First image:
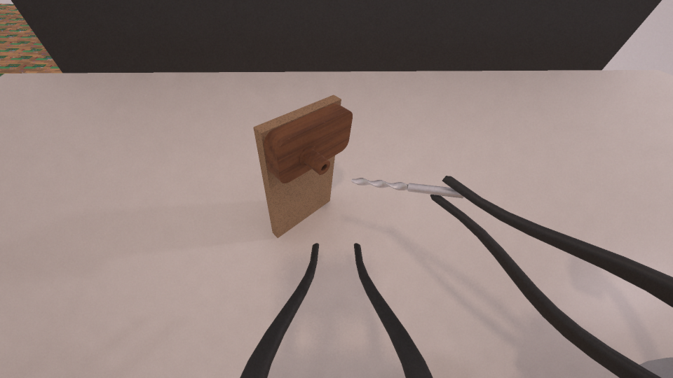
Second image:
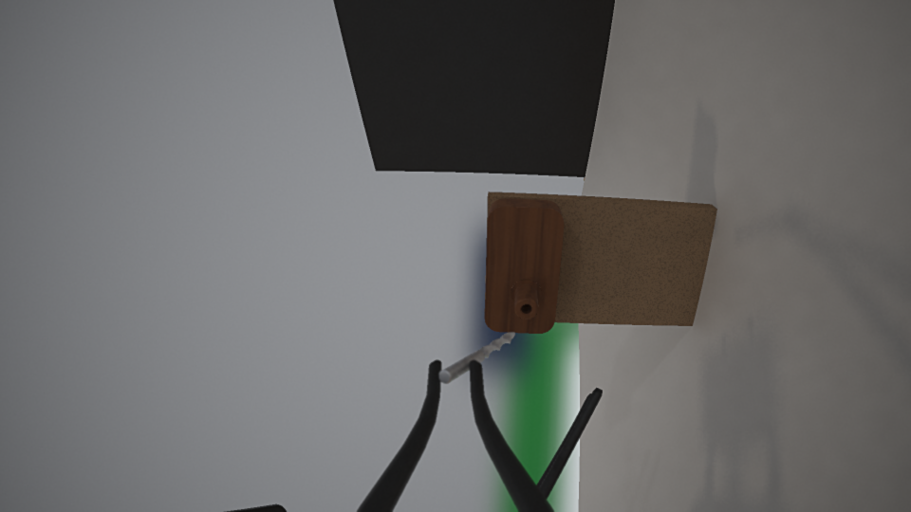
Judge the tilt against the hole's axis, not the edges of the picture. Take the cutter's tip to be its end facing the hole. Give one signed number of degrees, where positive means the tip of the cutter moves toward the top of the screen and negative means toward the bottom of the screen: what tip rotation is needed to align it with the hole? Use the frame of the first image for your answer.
26

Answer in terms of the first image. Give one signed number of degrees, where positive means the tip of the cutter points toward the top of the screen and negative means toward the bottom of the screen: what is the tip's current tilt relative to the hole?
-26

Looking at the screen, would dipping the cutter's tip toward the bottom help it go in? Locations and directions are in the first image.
No

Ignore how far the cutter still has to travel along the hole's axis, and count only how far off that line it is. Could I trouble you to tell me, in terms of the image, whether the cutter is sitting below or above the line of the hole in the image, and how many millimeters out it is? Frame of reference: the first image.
Above, 4.4 mm

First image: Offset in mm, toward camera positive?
5.2 mm
